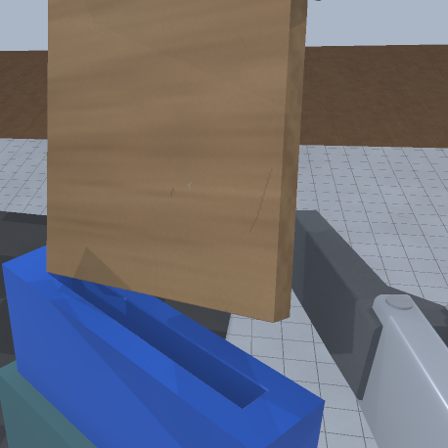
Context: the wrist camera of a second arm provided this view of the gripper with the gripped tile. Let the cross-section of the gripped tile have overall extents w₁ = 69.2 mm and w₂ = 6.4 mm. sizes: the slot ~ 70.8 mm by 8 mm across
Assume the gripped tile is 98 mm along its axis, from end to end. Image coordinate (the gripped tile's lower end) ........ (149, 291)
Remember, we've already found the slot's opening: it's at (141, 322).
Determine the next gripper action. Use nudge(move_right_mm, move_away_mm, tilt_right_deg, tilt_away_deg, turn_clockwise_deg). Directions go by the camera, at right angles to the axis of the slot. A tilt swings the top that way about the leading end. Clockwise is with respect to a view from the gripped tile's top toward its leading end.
nudge(-2.1, 1.5, -2, -22, 7)

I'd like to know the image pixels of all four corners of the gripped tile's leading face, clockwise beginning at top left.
(46, 272), (63, 269), (289, 317), (273, 323)

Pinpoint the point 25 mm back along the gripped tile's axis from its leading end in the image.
(152, 187)

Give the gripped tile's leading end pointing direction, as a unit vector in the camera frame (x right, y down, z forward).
[-0.01, 0.99, 0.13]

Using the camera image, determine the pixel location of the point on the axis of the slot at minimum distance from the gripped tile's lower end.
(140, 288)

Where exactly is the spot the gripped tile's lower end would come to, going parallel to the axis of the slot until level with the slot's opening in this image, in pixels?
(149, 326)

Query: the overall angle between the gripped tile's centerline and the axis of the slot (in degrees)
22
